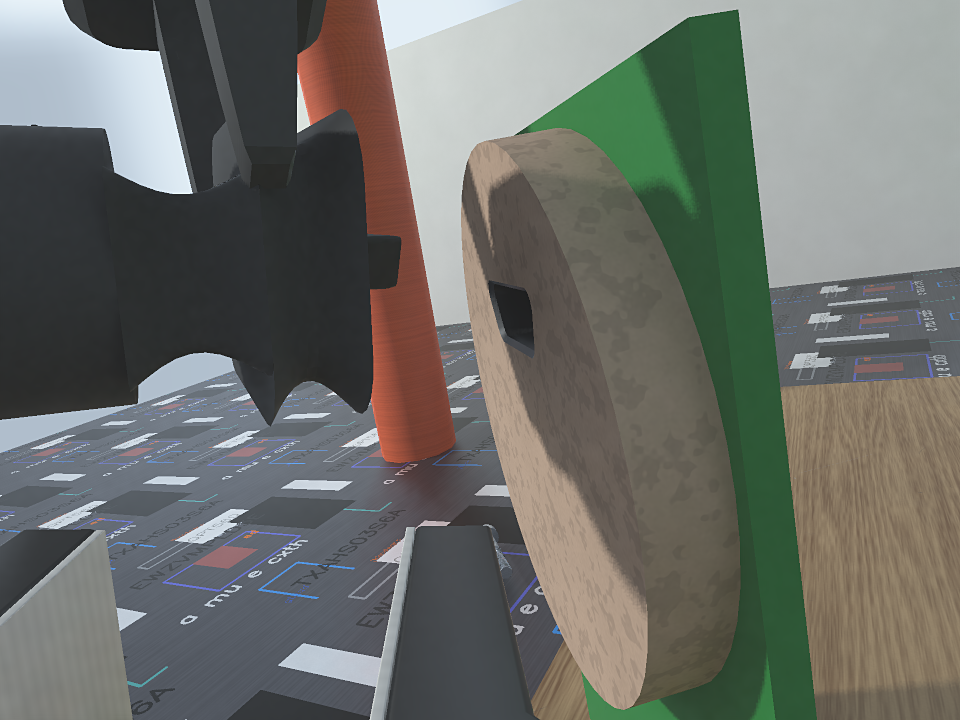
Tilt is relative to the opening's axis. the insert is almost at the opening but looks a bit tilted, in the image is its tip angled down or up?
its tip is angled down.
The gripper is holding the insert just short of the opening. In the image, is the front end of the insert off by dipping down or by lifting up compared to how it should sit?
down
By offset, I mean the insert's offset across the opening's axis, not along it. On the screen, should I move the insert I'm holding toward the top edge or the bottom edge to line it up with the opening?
bottom
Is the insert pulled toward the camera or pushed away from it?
pulled
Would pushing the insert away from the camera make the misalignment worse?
No
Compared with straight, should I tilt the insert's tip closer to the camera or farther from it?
Closer to the camera.
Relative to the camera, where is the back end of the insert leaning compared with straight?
Toward the camera
